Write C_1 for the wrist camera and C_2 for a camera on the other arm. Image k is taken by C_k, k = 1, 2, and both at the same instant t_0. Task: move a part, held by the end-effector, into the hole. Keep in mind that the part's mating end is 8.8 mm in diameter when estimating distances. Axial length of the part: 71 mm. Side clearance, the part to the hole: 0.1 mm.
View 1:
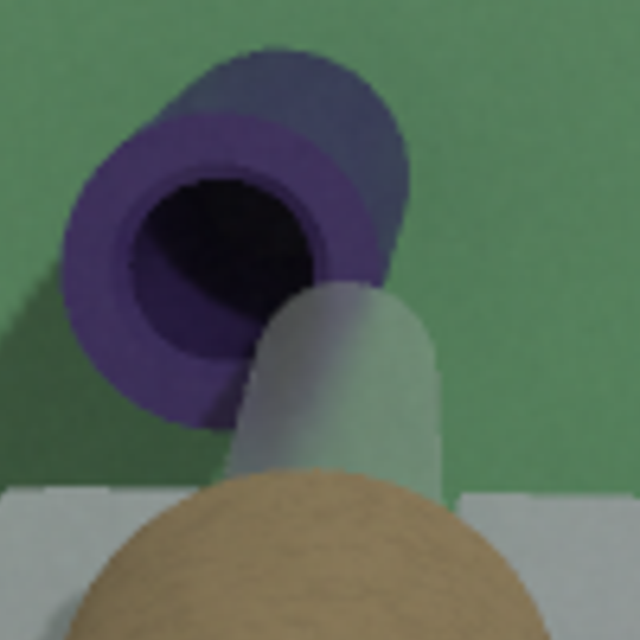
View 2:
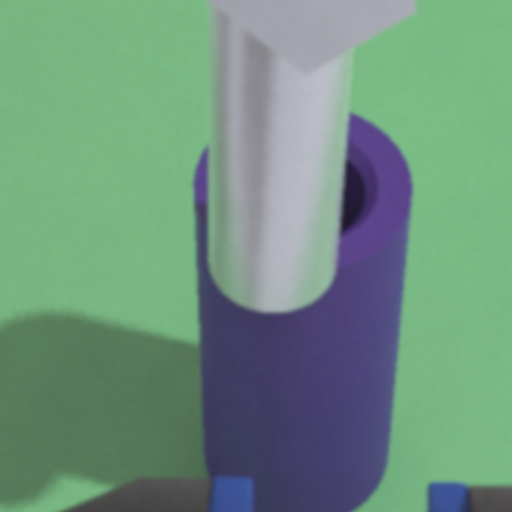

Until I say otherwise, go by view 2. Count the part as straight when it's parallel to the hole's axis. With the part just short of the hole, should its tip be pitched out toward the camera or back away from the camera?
Out toward the camera
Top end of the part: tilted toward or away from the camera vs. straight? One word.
toward
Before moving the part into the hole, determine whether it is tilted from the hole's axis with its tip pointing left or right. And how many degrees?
Left, 1°
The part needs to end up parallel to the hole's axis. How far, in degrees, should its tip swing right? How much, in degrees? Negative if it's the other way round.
1
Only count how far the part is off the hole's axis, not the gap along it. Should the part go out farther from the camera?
Yes
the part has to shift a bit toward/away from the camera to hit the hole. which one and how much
away, 7.4 mm
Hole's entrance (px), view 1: (219, 272)
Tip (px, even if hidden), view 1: (346, 369)
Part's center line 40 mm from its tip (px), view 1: (321, 596)
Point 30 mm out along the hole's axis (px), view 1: (136, 403)
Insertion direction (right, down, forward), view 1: [0.00, -0.10, 0.99]
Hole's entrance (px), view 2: (303, 185)
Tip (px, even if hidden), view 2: (272, 264)
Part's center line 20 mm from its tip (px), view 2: (279, 74)
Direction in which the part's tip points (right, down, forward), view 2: [-0.06, 0.55, 0.83]
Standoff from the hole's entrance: 0.3 mm
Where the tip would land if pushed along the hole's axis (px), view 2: (272, 266)
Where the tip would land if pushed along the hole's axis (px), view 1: (346, 368)
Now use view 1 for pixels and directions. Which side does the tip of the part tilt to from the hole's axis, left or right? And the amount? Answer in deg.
Left, 2°
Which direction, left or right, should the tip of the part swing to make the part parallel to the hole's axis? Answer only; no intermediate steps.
Right
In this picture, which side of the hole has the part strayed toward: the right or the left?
It has strayed toward the right.
